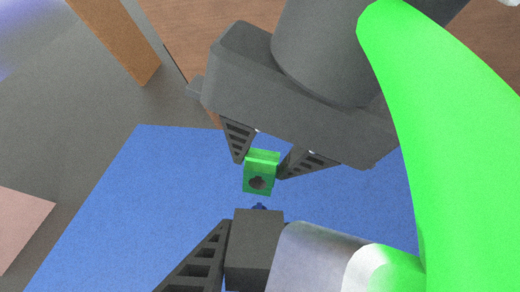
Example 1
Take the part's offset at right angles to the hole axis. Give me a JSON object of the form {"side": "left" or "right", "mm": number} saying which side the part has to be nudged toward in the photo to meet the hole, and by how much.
{"side": "left", "mm": 4.7}

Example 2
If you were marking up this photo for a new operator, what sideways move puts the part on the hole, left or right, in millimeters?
Left, 4.7 mm

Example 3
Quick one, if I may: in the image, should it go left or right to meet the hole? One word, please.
left

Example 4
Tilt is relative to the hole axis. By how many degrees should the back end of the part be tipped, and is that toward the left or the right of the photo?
5°, toward the left.

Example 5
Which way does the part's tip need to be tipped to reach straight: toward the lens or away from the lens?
Toward the lens, by 13°.

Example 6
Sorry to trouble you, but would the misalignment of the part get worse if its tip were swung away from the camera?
Yes

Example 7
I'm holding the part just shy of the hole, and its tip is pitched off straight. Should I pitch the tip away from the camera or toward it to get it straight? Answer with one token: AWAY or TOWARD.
TOWARD

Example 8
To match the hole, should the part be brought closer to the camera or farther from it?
Farther

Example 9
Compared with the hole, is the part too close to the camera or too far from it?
Too close

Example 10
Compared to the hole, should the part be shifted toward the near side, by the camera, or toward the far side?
Toward the far side, 2.3 mm.
